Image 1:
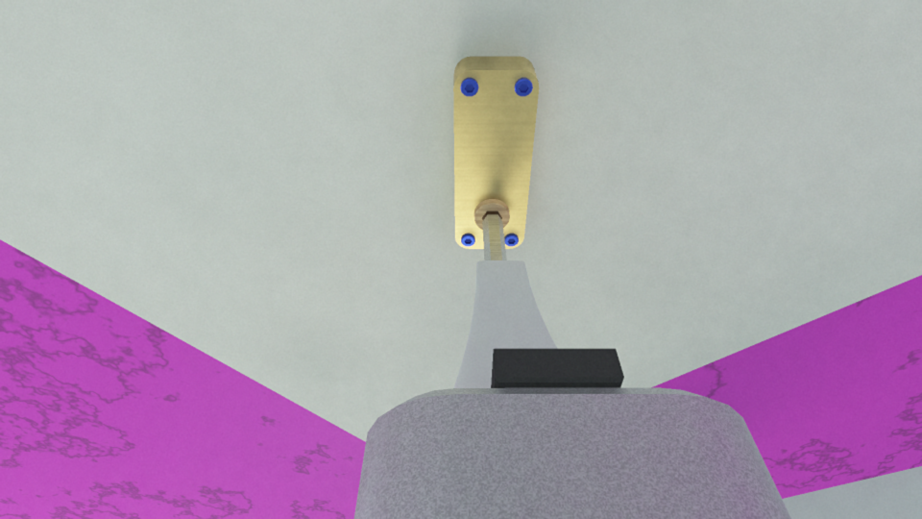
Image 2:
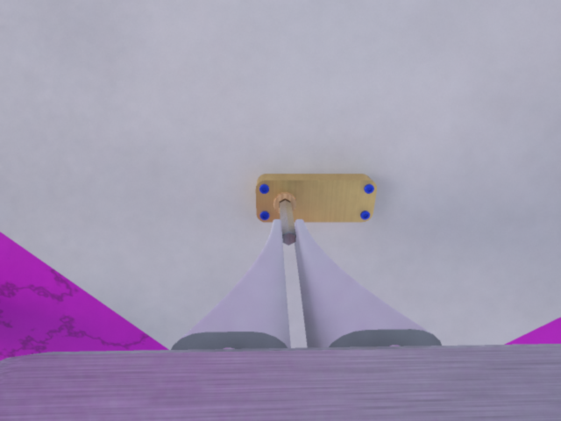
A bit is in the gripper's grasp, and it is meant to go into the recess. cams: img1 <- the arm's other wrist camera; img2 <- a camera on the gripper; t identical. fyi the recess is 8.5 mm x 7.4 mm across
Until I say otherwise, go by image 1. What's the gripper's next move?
It's lined up and straight, so push it straight in.
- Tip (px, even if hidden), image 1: [492, 221]
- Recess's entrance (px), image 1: [492, 218]
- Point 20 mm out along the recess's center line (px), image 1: [494, 249]
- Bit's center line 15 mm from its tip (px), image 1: [494, 244]
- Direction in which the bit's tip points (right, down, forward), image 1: [0.00, -0.64, 0.77]
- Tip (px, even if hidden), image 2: [285, 205]
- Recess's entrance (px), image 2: [285, 204]
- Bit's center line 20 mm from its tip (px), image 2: [286, 219]
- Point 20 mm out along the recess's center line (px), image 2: [286, 218]
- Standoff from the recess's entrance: 2.0 mm
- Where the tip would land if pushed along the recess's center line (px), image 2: [285, 204]
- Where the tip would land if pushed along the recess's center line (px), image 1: [492, 218]
